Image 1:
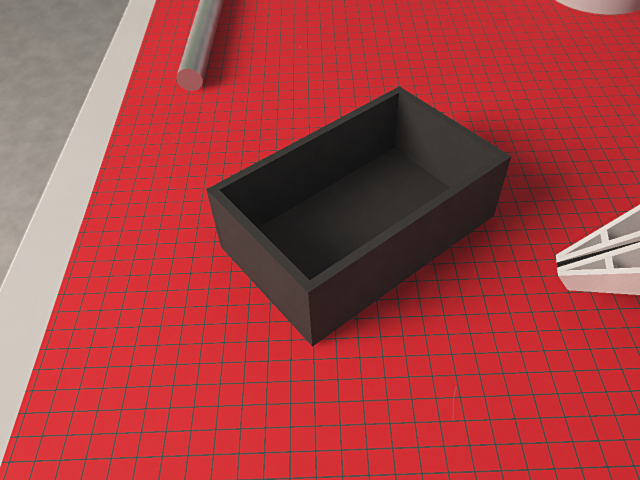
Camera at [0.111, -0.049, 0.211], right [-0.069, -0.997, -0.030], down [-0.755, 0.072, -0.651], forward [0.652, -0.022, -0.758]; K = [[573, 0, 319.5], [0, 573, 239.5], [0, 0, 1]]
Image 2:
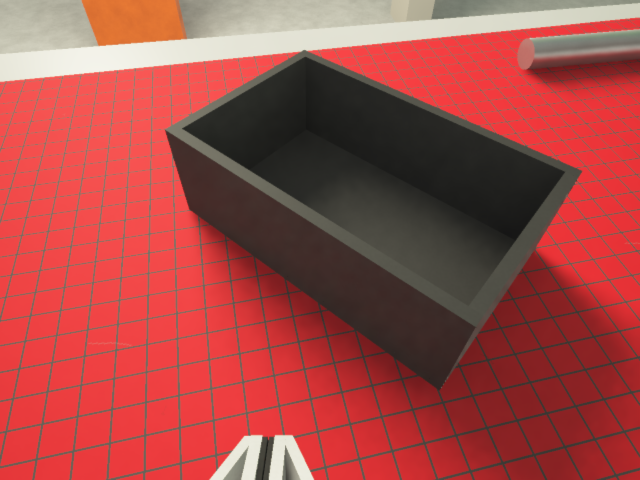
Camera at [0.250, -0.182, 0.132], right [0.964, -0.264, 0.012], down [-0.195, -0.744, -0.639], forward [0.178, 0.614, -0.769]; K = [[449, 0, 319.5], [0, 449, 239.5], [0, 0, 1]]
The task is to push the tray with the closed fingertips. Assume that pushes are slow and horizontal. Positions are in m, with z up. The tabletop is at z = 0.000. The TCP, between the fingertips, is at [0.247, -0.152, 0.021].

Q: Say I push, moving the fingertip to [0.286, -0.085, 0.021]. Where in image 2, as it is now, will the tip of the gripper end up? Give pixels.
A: [345, 214]

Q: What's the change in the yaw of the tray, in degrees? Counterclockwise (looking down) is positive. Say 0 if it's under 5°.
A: 0

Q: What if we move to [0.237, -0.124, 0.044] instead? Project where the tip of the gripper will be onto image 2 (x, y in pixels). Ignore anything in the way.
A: [193, 311]

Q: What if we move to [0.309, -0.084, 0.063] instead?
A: [433, 92]

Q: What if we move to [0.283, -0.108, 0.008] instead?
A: [354, 295]
